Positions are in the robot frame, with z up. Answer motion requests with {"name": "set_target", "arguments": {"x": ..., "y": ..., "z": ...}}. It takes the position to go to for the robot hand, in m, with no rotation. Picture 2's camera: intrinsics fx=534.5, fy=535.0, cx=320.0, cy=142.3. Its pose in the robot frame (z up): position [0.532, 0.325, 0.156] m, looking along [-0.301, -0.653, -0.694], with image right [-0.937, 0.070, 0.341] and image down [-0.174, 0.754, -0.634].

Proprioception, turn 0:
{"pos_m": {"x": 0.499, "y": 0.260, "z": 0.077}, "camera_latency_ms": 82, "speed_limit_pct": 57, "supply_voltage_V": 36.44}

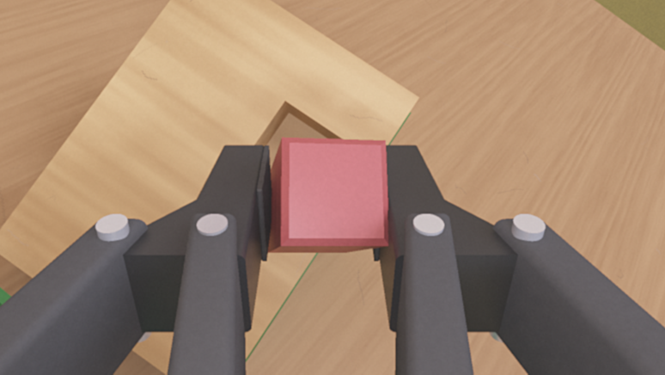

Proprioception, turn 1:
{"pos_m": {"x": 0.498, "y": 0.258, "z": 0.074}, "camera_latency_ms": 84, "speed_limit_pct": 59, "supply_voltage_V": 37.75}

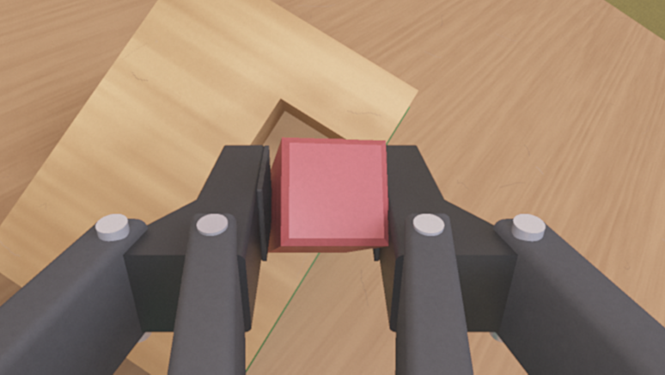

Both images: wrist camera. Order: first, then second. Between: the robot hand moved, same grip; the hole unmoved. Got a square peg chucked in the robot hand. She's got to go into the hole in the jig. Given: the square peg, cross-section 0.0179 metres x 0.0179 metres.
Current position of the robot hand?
{"x": 0.498, "y": 0.258, "z": 0.074}
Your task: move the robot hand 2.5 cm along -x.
{"name": "set_target", "arguments": {"x": 0.473, "y": 0.258, "z": 0.074}}
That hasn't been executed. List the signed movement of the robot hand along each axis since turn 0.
{"x": -0.001, "y": -0.002, "z": -0.003}
